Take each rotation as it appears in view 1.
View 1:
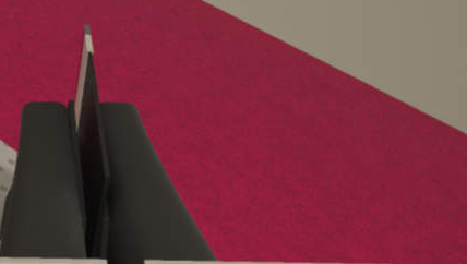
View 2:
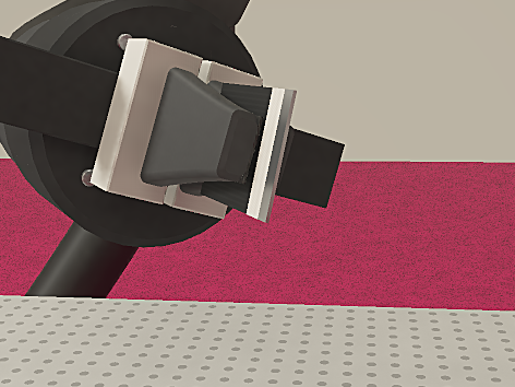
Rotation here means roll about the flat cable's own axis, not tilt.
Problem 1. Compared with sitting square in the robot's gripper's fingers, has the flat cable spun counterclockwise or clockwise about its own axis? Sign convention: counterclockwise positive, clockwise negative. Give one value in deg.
-4
